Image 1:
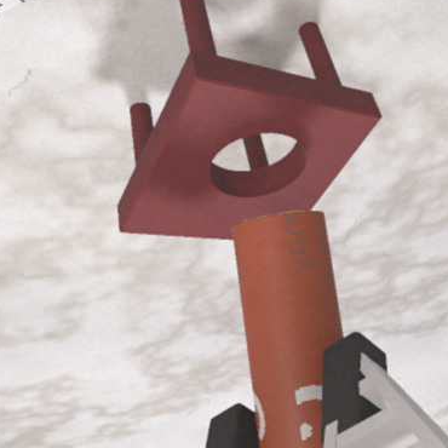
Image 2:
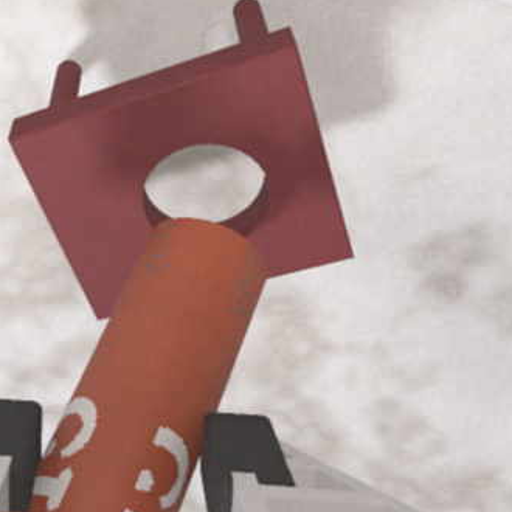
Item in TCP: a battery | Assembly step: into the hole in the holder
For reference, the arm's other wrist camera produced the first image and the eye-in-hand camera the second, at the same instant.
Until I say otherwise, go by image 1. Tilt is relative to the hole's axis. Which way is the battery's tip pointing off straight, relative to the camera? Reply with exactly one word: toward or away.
toward
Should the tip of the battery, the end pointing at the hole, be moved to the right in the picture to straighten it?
No
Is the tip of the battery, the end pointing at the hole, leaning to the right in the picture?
Yes
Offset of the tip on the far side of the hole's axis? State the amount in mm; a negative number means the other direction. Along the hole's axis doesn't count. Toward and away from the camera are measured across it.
1.8
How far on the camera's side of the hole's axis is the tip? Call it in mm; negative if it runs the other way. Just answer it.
-1.8
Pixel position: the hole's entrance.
(258, 167)
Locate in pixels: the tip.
(278, 218)
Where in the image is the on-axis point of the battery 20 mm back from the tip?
(292, 321)
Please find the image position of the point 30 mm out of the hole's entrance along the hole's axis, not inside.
(291, 294)
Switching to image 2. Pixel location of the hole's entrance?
(205, 199)
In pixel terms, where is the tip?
(208, 256)
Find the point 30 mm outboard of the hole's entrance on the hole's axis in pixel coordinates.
(218, 324)
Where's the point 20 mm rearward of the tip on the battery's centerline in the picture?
(160, 367)
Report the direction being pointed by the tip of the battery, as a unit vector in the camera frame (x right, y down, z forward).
[0.43, -0.74, 0.52]
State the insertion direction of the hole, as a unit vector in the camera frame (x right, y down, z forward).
[0.10, -0.56, 0.82]
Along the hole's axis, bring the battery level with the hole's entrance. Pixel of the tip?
(203, 210)
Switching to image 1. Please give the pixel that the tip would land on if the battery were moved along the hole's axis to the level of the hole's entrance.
(265, 170)
